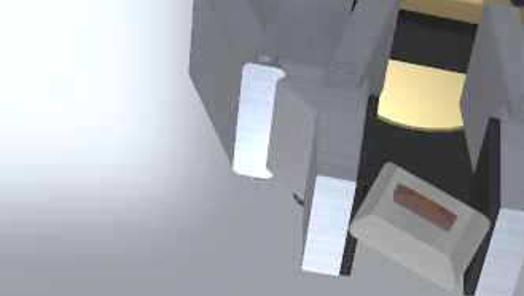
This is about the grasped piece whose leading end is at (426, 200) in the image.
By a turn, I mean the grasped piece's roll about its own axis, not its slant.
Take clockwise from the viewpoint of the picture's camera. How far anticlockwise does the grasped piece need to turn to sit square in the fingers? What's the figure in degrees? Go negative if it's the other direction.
20.0
